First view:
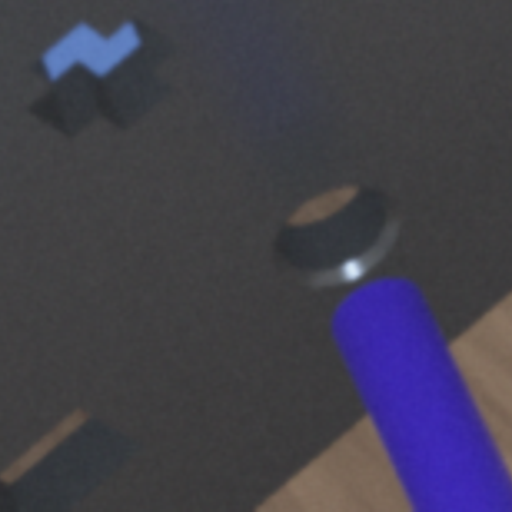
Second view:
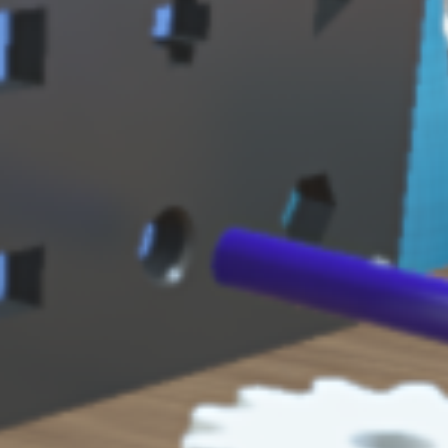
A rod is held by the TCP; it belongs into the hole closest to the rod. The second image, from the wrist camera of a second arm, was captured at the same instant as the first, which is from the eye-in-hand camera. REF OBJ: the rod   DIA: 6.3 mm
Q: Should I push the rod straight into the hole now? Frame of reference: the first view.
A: Yes. It's lined up and straight, so push it straight in.
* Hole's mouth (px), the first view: [337, 237]
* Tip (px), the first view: [378, 314]
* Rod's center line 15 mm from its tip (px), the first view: [456, 479]
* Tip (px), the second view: [230, 257]
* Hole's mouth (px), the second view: [168, 246]
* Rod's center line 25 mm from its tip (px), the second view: [426, 307]
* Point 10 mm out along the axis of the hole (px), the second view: [240, 264]
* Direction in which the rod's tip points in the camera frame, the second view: [-0.67, -0.28, 0.69]
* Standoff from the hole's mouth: 8 mm
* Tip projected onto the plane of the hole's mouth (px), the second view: [170, 242]
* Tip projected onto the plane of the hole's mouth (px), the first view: [338, 231]
